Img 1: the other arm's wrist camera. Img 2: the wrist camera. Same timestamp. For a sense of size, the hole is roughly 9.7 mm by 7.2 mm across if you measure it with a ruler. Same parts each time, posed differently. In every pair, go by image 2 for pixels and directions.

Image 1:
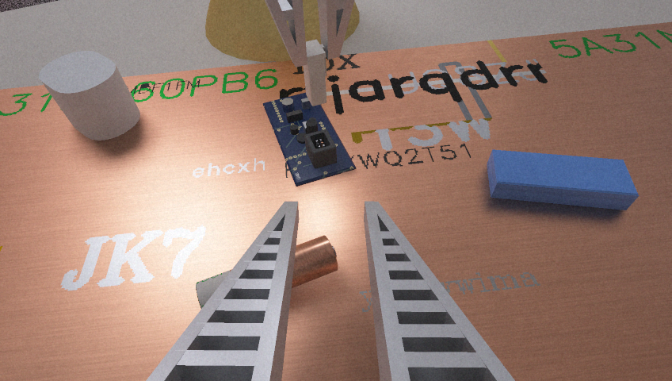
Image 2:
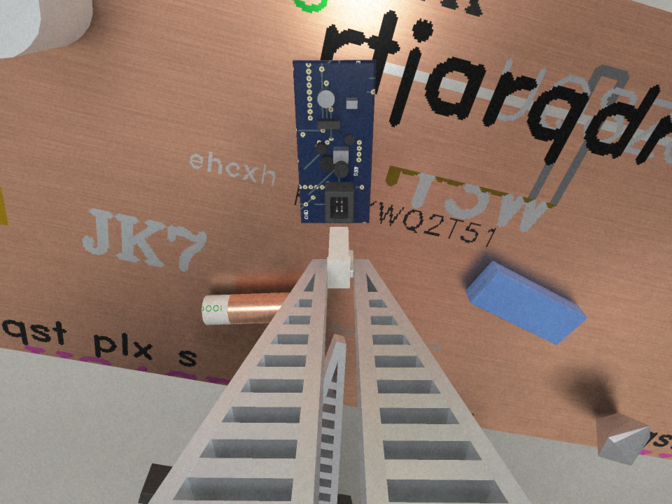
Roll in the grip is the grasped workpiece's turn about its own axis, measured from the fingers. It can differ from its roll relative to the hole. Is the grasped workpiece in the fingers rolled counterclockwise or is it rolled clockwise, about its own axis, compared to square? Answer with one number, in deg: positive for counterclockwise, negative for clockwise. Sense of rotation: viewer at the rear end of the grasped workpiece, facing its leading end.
0.0
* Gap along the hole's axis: 0.024 m

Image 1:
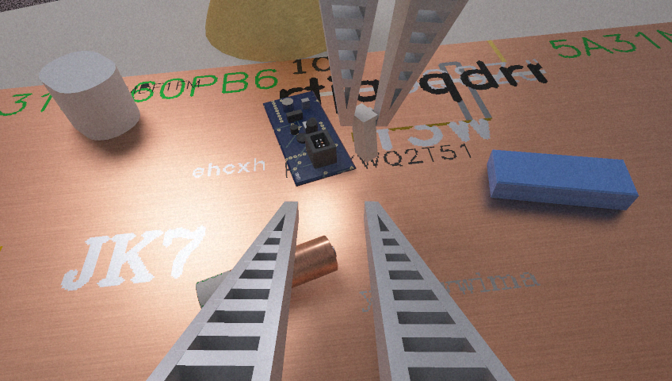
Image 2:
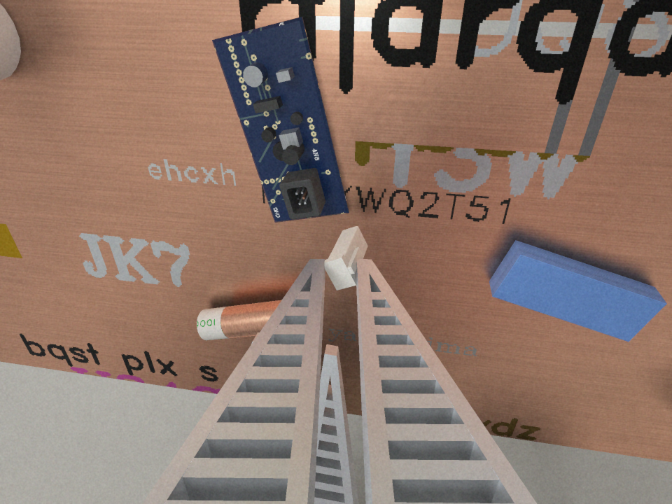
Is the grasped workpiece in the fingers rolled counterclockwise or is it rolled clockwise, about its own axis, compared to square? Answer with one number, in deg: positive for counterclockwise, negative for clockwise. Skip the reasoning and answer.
26.6
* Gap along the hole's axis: 0.001 m

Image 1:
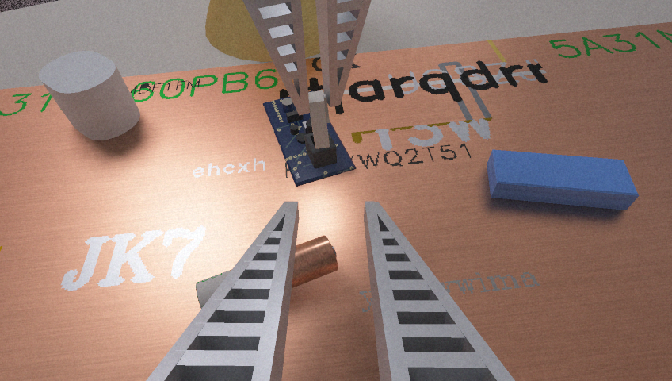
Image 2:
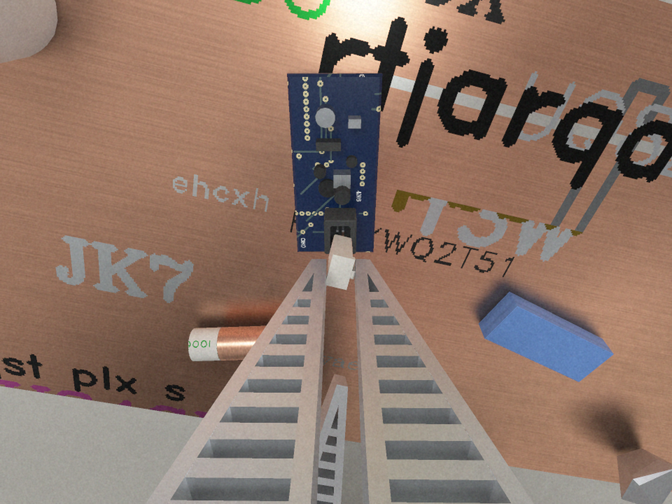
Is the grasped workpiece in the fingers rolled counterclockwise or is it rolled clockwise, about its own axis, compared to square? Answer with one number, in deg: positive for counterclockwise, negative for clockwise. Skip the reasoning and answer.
-14.1
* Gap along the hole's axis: 0.001 m

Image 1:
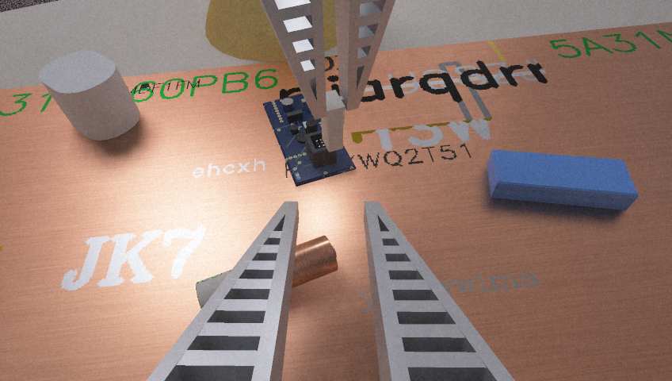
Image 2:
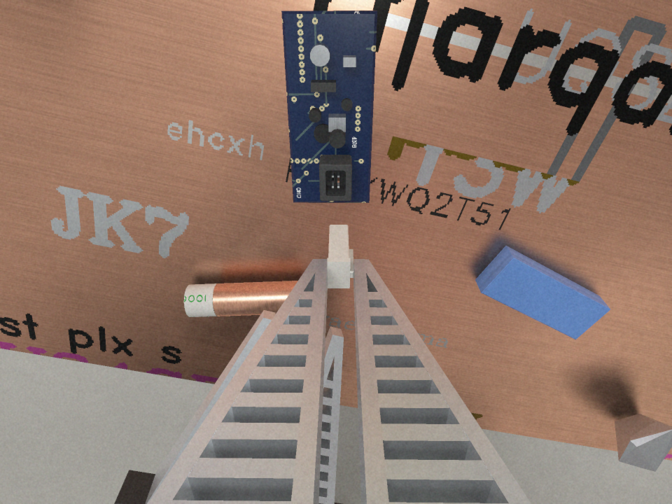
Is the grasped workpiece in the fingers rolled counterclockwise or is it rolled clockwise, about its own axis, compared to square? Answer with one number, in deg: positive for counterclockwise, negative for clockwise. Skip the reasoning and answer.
0.0
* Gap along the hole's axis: 0.011 m
